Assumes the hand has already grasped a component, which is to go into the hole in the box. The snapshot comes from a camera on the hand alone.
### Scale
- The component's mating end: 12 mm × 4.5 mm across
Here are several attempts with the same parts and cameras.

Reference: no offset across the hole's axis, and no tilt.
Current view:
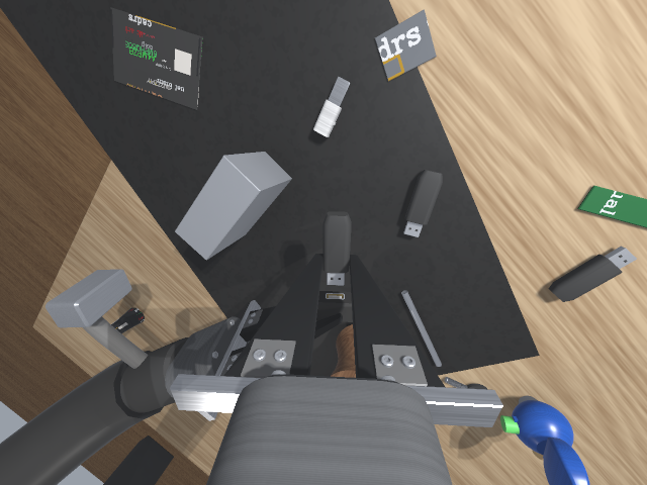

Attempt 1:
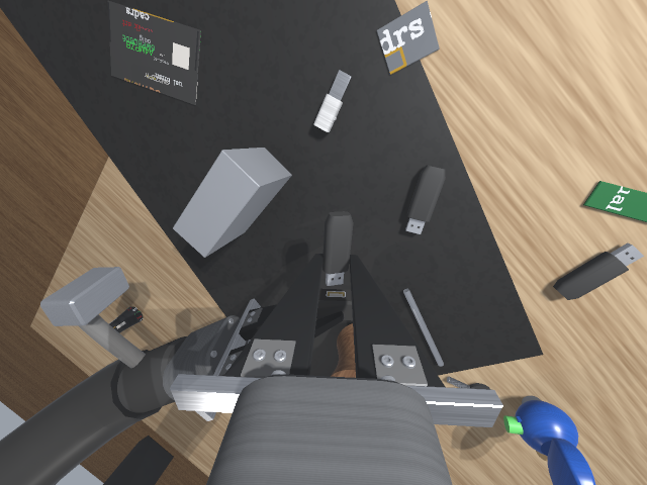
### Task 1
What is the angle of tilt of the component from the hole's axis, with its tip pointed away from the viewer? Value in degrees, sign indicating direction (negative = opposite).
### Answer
0
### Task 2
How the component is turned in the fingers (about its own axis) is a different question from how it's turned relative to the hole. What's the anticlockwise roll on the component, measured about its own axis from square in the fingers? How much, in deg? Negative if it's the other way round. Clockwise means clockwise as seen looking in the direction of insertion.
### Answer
20
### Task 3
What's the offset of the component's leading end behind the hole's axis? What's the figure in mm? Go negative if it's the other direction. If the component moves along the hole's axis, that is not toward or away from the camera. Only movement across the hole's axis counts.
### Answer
2.2
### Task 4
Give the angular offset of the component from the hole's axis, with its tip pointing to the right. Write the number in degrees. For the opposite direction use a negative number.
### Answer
-2
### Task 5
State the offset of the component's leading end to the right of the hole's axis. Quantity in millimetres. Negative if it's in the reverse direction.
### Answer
-1.5
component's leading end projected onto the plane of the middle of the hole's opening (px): [334, 292]
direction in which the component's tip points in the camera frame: [-0.05, 0.90, 0.44]

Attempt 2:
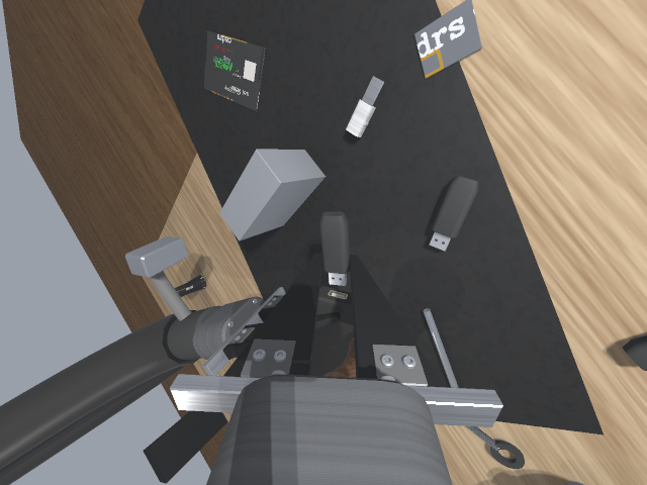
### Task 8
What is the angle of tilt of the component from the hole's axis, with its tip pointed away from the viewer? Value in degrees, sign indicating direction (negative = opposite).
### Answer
1
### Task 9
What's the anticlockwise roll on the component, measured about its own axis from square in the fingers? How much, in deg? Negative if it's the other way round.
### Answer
-14
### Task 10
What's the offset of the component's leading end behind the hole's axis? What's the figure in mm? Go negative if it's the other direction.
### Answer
0.1
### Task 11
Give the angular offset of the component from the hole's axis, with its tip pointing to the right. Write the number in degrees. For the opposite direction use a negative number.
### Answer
5
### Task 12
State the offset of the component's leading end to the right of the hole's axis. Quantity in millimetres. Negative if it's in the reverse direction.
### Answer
-0.3
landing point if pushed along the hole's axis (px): [337, 294]
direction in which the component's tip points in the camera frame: [0.08, 0.90, 0.43]
